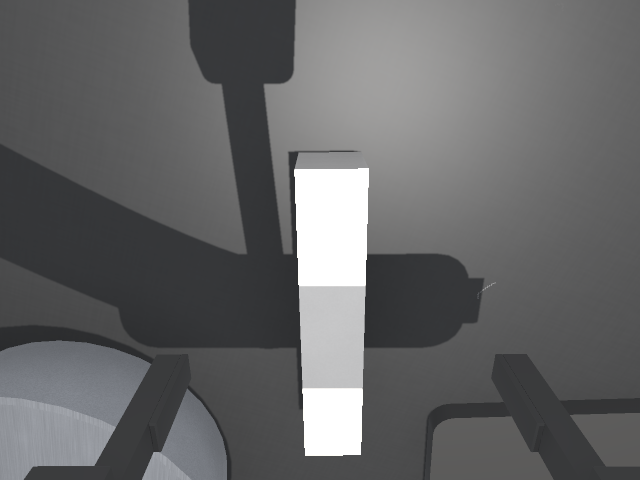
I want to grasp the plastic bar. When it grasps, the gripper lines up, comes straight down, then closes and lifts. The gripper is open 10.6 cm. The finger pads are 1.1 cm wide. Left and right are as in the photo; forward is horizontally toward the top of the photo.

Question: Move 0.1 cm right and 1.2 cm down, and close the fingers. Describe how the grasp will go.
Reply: The fingers miss it, and close on air.

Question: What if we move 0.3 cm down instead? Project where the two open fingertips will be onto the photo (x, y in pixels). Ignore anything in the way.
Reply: (193, 359) and (489, 359)
